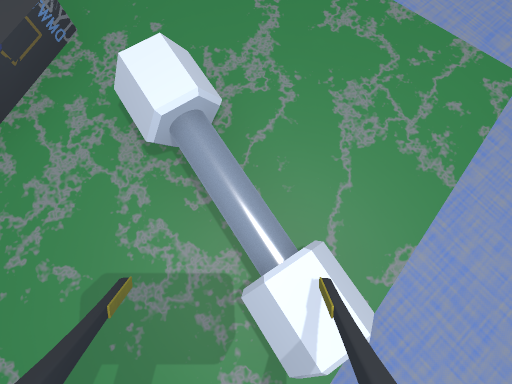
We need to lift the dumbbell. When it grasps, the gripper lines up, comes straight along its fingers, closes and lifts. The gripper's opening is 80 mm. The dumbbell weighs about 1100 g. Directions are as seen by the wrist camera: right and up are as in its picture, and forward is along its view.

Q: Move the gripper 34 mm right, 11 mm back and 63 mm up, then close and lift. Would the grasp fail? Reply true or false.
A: true

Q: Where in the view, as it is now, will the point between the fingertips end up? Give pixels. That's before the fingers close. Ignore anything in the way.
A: (309, 131)

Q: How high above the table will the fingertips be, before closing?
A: 83 mm

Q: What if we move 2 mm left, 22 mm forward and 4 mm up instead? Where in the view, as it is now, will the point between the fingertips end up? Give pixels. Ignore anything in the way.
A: (225, 261)

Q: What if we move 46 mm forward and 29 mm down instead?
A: (232, 309)

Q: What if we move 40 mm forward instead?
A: (232, 261)

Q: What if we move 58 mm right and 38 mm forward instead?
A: (337, 261)
